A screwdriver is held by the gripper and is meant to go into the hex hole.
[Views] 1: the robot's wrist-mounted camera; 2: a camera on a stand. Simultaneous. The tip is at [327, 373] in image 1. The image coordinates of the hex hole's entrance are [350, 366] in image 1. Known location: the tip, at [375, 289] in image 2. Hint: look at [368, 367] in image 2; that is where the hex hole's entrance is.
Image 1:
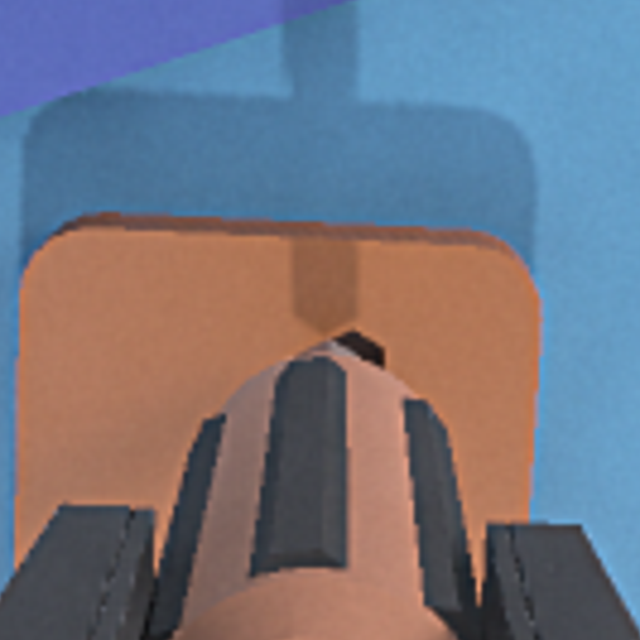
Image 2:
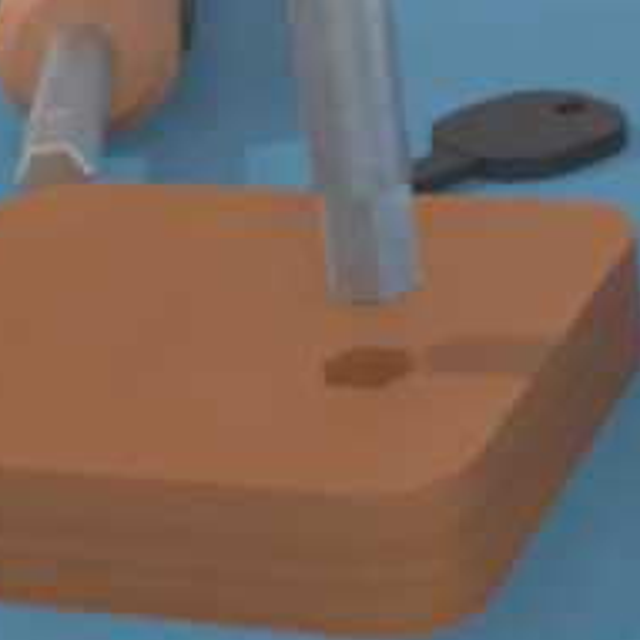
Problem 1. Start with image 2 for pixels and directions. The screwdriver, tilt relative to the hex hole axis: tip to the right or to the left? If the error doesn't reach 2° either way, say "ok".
ok
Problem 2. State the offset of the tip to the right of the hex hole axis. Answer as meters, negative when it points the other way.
0.0014
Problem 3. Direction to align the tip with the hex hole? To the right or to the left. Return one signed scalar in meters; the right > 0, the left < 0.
-0.0014
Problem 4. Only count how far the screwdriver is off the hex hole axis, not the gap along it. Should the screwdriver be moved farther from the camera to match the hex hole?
No
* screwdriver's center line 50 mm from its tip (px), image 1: [323, 487]
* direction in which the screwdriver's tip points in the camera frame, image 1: [0.01, -0.22, 0.98]
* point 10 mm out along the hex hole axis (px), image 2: [355, 259]
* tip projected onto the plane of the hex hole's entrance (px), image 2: [383, 354]
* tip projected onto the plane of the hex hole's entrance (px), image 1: [327, 362]
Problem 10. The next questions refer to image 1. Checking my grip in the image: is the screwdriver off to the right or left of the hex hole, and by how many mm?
Left, 2.7 mm
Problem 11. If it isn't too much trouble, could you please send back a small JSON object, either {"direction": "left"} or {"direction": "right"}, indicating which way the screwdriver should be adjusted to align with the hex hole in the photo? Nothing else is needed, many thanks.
{"direction": "right"}
